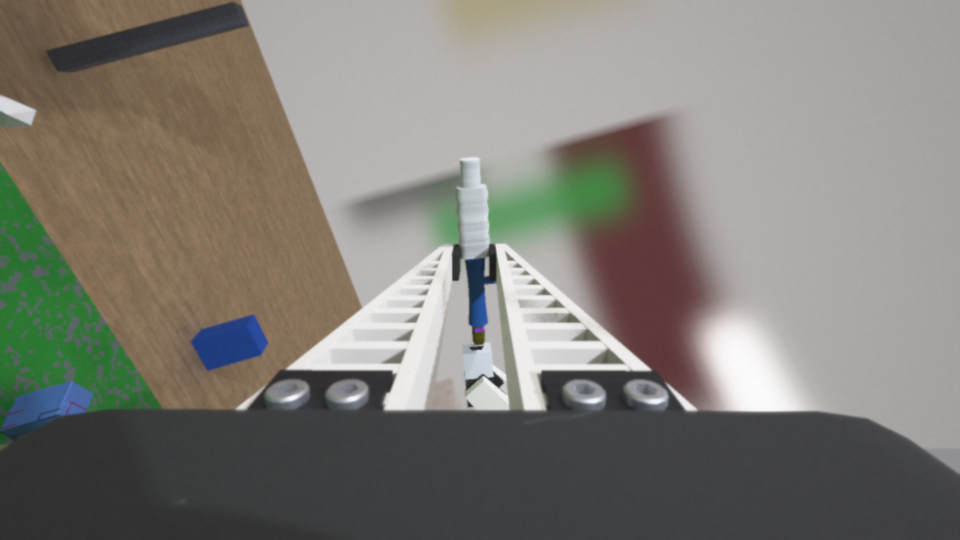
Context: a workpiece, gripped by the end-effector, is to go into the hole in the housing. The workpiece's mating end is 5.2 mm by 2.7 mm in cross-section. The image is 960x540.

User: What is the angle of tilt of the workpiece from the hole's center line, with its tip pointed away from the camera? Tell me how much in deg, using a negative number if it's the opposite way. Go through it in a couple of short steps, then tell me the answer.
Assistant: If it were straight, the workpiece would be seen about 64° from end-on
It's seen about 54° from end-on
Its back end leans 64 - 54 = 10° closer to the camera, so its tip points farther from the camera
Final answer: 10

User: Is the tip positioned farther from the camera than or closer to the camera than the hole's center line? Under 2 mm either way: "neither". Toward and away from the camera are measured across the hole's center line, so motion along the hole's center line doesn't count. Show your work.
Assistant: Tip at (479, 343), hole at (476, 348)
Gap along the axis ≈ 0.4 mm
Pushed straight in, it lands at (479, 343)
Its miss has a component of 4.0 px farther from the camera
Scale that way ≈ 1.11 px/mm
Offset = 4.0 / 1.11 = 3.6 mm
Final answer: farther

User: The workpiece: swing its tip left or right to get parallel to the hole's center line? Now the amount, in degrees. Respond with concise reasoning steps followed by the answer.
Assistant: Tip at (479, 343)
50 mm back along its center line: (473, 229)
If it were straight, that would be at (469, 222)
The difference has a component of 2.8 px right
At about 2.7 px/mm, that's 2.8 / 2.7 = 1.0 mm
Its back end leans asin(1.0 / 50) = 1° that way, so its tip points left
Final answer: right, 1°
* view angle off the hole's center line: 64°
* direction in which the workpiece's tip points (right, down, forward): [0.05, 0.90, 0.44]
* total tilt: 10°
